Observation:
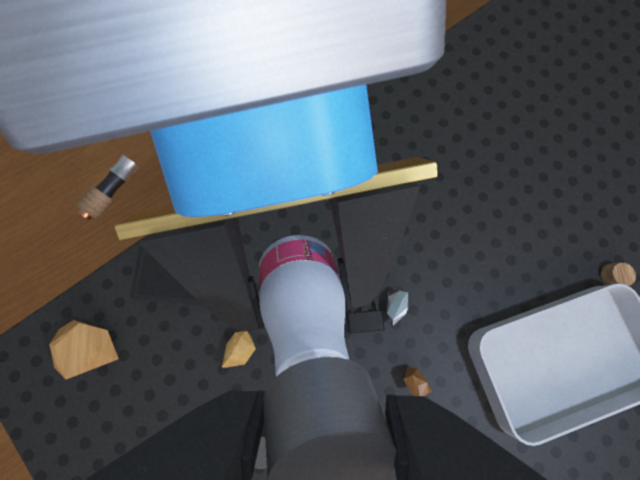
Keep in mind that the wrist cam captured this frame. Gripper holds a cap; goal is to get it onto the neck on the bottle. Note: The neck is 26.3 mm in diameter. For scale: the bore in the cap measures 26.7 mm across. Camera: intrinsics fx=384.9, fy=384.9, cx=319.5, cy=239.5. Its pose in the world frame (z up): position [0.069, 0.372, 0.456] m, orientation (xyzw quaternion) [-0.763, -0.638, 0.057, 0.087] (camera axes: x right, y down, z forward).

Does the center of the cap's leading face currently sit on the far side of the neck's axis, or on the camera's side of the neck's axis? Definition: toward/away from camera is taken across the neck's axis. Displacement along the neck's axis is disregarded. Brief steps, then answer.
Leading end at [318, 395], neck at [314, 376]
Gap along the axis ≈ 19.8 mm
Pushed straight on, it lands at [309, 341]
Its miss has a component of 35.6 px towards the camera
Scale that way ≈ 2.02 px/mm
Offset = 35.6 / 2.02 = 17.6 mm
Answer: Camera's side
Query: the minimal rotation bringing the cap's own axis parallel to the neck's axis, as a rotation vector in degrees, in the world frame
[1, 1, -1]
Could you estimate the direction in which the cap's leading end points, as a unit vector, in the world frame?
[-0.69, -0.04, -0.72]
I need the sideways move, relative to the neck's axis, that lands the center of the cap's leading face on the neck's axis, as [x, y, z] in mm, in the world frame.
[12.5, -0.6, -12.4]
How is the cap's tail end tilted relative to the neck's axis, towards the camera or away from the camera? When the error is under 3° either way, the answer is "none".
none
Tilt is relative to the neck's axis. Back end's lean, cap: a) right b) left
a
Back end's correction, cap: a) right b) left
b
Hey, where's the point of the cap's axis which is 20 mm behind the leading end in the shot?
[333, 467]
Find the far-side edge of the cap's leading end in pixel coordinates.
[323, 427]
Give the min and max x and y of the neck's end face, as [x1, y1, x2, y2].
[277, 351, 350, 399]
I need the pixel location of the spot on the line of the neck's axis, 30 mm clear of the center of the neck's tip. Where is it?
[328, 465]
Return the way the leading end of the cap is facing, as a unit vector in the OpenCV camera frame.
[-0.18, -0.51, 0.84]
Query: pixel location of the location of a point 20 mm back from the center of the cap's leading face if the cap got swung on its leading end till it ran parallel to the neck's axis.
[330, 469]
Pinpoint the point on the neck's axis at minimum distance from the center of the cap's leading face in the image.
[323, 430]
